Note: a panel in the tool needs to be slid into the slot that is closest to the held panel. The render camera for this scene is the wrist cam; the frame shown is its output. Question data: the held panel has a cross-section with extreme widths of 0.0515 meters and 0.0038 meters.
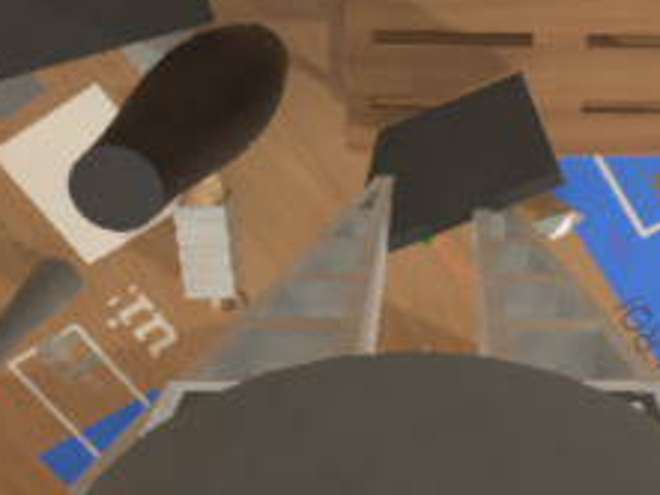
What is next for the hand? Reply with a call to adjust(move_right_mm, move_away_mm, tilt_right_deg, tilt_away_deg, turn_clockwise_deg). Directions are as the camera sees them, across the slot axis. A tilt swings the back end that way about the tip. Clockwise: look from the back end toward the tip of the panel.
adjust(0.1, 0.2, 0, 0, 24)
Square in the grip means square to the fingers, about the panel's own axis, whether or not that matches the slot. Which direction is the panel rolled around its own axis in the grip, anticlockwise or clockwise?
Anticlockwise
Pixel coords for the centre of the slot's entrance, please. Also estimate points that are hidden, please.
(451,104)
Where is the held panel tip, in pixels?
(451,105)
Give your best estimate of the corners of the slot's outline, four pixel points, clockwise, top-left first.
(373,97), (528,99), (528,111), (373,109)
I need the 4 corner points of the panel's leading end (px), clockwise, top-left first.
(378,130), (520,71), (525,81), (383,139)
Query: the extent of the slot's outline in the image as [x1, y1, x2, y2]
[373, 97, 528, 111]
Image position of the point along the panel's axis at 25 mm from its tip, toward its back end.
(452,129)
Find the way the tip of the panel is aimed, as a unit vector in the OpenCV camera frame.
[-0.02, -0.31, 0.95]
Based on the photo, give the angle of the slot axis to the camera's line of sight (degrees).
17
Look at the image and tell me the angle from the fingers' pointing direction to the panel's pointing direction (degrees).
0
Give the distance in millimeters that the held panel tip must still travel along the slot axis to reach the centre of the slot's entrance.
Hard to tell at this size: about 0 to 8 mm. A closer look would help.
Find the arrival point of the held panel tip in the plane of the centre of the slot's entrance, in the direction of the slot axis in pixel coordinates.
(451,103)
